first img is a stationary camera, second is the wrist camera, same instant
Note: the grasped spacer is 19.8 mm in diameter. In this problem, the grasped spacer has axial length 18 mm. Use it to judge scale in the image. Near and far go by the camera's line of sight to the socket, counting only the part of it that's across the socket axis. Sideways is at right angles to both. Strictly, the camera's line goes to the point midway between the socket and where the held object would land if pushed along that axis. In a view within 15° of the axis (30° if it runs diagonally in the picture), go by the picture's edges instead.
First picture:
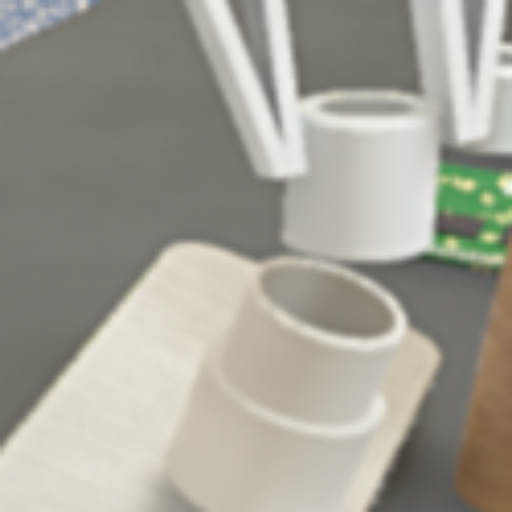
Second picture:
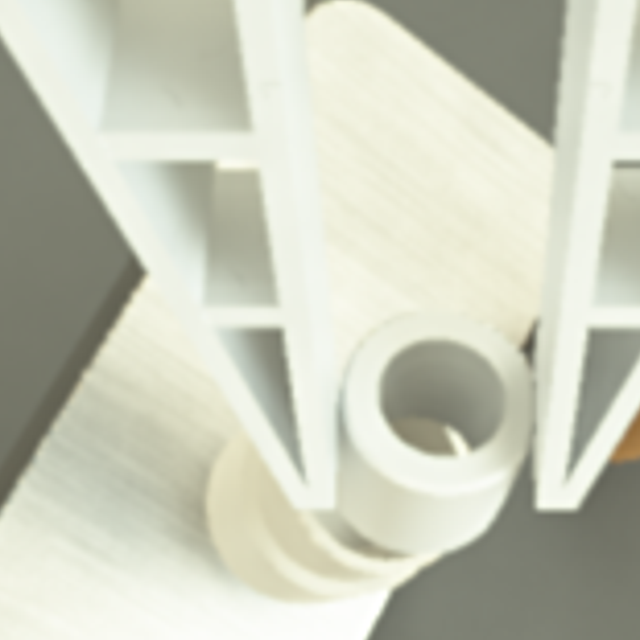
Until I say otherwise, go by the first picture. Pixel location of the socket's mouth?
(328, 300)
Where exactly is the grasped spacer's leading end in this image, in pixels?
(356, 239)
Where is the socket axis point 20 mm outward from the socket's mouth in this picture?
(381, 174)
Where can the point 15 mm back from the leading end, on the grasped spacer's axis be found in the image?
(364, 131)
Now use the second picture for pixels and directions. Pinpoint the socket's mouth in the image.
(384, 475)
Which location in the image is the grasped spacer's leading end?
(416, 470)
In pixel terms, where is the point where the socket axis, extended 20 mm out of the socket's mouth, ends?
(452, 447)
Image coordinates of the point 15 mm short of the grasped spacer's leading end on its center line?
(437, 411)
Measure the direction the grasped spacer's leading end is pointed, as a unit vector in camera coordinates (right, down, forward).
[-0.15, 0.25, 0.96]
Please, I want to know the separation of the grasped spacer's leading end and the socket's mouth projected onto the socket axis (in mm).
10.3 mm
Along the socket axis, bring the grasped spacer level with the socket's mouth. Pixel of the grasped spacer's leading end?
(383, 483)
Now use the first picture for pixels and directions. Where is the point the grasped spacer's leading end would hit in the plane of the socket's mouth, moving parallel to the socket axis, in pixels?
(329, 303)
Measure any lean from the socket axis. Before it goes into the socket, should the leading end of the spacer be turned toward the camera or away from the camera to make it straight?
away
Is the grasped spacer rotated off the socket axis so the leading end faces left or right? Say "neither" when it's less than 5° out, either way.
right
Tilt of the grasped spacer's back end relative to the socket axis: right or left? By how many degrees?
left, 18°
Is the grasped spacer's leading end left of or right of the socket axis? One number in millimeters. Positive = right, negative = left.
+0.3
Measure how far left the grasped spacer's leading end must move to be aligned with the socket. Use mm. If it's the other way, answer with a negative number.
+0.3
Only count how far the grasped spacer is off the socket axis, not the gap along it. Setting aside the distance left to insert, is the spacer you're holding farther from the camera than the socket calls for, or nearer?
Nearer
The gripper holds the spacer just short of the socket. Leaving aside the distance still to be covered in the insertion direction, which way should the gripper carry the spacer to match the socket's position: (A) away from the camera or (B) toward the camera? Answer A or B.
A
